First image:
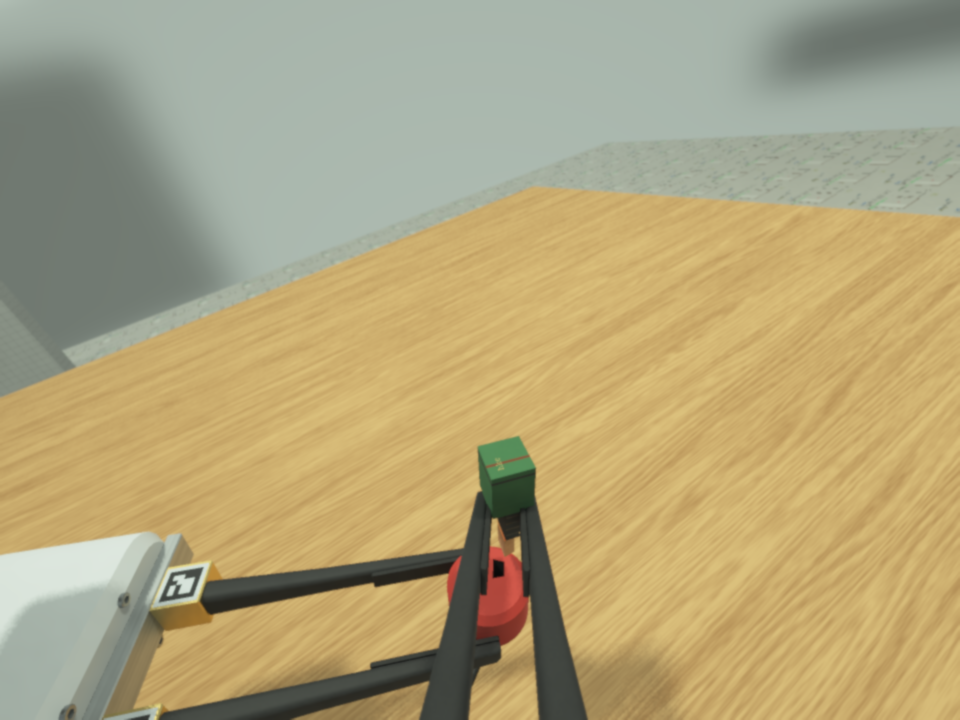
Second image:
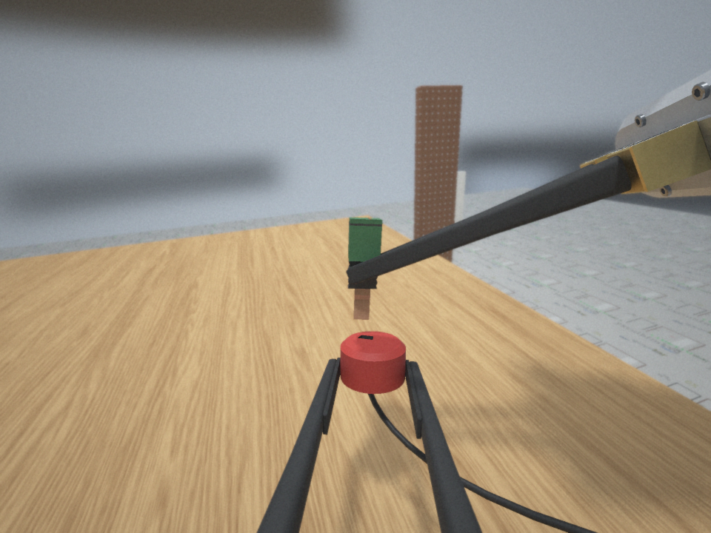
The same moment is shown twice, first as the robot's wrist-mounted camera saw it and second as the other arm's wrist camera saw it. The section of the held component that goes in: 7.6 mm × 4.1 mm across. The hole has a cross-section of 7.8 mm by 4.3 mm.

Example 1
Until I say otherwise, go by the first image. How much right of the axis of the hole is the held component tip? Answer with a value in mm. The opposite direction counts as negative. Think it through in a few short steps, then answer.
Tip at (506, 547), hole at (498, 568)
Gap along the axis ≈ 8.3 mm
Pushed straight in, it lands at (506, 560)
Its miss has a component of 7.7 px right
Scale that way ≈ 2.64 px/mm
Offset = 7.7 / 2.64 = 2.9 mm
=> 2.9
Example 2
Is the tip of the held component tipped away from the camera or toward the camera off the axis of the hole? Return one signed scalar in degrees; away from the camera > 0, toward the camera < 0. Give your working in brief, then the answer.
If it were straight, the held component would be seen about 34° from end-on
It's seen about 32° from end-on
Its back end leans 34 - 32 = 2° toward the camera, so its tip points away from the camera
=> 2
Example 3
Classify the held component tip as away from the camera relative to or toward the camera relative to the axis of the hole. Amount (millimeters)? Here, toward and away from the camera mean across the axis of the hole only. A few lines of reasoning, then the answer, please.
The first image: tip at (506, 547), hole at (498, 568)
The second image: tip at (361, 318), hole at (366, 337)
Let g be the gap along the axis, d the offset away from the first image's camera, and s the offset to the right in the first image
s ≈ 2.9 mm
In the first image it looks 7.3 mm out along the axis: 0.53 g + 0.85 d - 0.01 s = 7.3
In the second image it looks 9.1 mm out along the axis: 0.92 g + 0.1 d + 0.37 s = 9.1
Solving: g = 8.4 mm, d = 3.4 mm
=> away, 3.4 mm
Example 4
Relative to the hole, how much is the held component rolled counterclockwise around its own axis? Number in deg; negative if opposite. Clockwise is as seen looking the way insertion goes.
20
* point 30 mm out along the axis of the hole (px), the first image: (498, 517)
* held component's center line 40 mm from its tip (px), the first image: (506, 474)
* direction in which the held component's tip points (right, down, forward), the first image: [0.04, 0.82, 0.57]
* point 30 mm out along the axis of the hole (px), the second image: (366, 276)
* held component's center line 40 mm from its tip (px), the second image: (364, 236)
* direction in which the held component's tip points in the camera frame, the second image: [-0.04, 0.98, 0.20]
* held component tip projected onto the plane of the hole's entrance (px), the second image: (360, 334)
